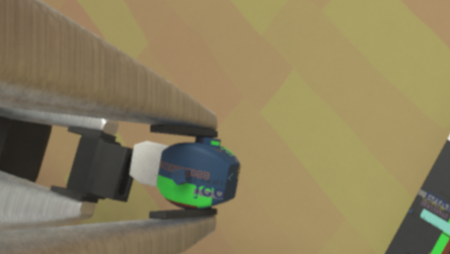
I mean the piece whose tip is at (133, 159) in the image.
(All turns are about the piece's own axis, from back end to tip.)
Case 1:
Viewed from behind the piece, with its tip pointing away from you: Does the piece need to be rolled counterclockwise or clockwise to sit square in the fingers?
Clockwise

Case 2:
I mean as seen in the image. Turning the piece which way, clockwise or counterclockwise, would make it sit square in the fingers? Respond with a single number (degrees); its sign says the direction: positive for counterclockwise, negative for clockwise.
-4

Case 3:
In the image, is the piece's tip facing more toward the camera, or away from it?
Away

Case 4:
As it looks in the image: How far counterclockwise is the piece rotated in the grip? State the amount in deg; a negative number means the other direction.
4
